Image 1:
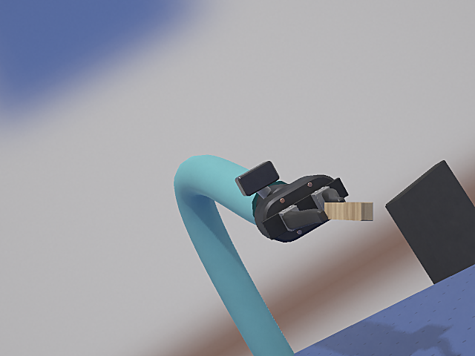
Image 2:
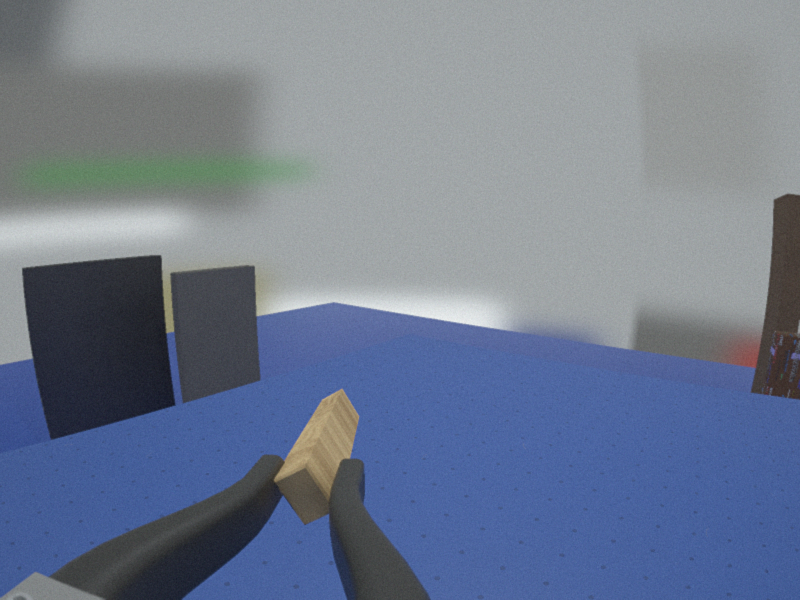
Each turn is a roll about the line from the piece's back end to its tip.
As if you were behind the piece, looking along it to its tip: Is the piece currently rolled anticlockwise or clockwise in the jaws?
anticlockwise

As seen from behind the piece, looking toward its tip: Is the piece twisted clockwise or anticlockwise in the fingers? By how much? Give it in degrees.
anticlockwise, 30 degrees
